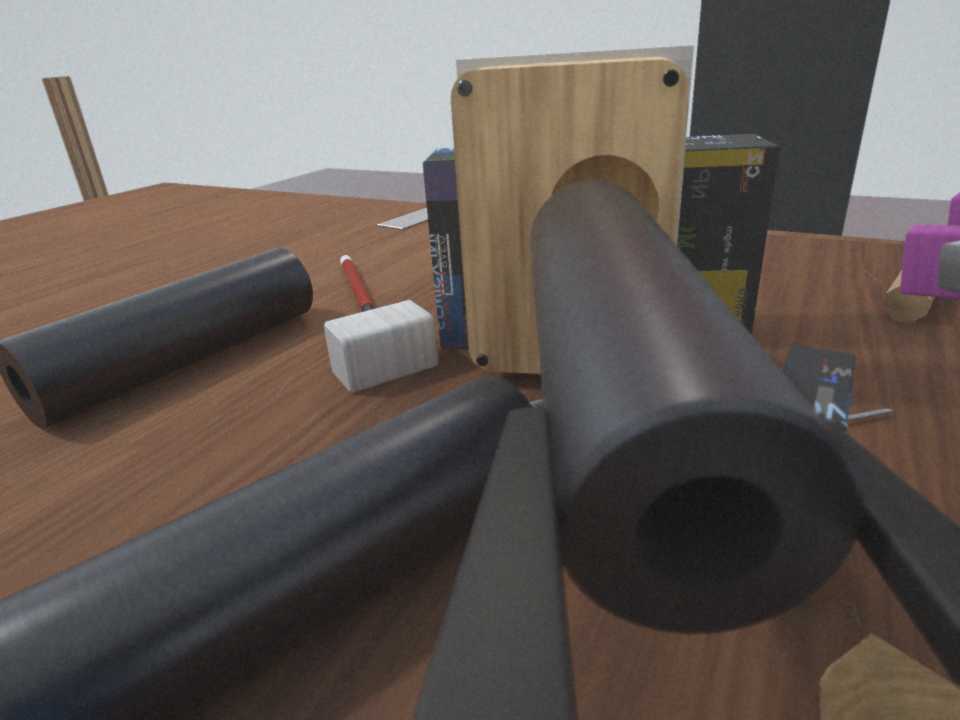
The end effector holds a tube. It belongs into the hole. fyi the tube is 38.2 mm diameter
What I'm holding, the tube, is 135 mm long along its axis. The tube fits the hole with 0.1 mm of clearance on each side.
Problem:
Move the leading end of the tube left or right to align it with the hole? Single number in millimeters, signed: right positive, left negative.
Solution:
3
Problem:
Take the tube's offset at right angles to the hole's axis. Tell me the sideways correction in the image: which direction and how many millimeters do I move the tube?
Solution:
Right, 3 mm
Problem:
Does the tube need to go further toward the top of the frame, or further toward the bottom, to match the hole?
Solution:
Further toward the top
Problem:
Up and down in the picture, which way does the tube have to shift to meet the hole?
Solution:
Up
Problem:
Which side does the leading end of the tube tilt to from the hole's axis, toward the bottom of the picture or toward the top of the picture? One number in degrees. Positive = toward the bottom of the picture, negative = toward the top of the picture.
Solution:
1
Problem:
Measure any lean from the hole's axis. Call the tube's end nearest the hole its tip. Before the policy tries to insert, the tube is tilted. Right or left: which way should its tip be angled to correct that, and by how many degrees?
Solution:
Right, 9 degrees
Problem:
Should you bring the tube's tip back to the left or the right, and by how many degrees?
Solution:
The right, 9°
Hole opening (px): (603, 211)
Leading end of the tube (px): (589, 241)
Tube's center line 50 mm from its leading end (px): (612, 296)
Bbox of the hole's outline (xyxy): [549, 155, 659, 262]
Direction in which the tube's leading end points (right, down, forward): [0.05, -0.44, 0.90]
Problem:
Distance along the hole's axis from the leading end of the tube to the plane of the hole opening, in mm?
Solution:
Unclear when looking along the axis: roughly 13 to 37 mm. A side view would help.
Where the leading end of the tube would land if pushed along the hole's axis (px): (593, 218)
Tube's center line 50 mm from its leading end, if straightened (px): (579, 299)
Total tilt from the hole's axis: 9 degrees
